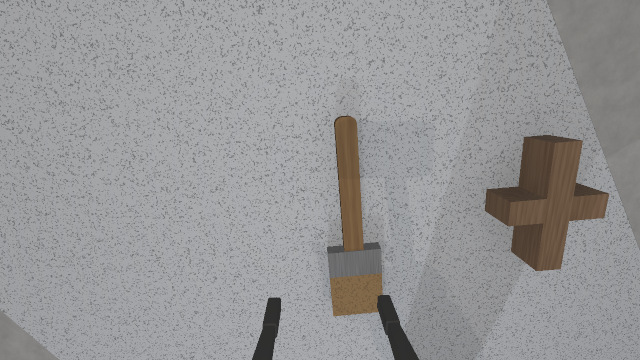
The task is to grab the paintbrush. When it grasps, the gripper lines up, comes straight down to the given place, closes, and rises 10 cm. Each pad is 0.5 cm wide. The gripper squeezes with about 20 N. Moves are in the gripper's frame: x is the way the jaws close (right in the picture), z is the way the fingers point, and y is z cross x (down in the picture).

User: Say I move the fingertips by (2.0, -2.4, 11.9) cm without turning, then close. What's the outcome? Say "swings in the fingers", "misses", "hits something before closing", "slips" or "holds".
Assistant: holds

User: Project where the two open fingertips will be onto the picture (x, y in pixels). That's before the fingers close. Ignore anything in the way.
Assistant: (316, 188) and (372, 187)

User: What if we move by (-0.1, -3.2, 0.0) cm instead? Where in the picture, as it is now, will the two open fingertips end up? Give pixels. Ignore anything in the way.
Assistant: (275, 247) and (378, 245)

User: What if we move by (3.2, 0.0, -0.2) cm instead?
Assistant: (343, 305) and (439, 303)

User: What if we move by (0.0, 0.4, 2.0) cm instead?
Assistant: (284, 286) and (369, 284)

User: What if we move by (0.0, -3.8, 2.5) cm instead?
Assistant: (282, 217) and (371, 215)
